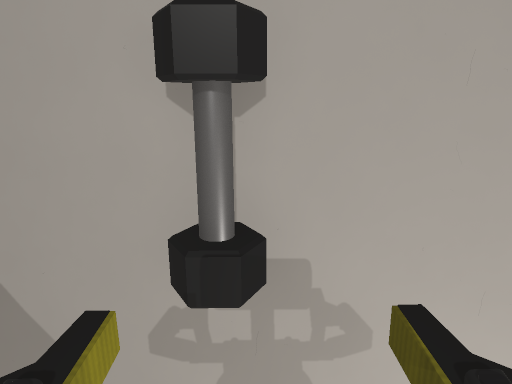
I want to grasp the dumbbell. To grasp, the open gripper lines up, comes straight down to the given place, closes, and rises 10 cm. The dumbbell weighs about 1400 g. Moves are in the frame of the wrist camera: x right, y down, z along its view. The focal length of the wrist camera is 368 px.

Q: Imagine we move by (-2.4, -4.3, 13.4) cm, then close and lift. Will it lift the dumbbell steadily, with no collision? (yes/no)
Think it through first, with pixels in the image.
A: Open fingertips: (160, 177) and (271, 176)
Their height above the table: 4.3 cm
Way in: clear.
Between the pads: nothing. They close 0.2 cm short of it.
Answer: no
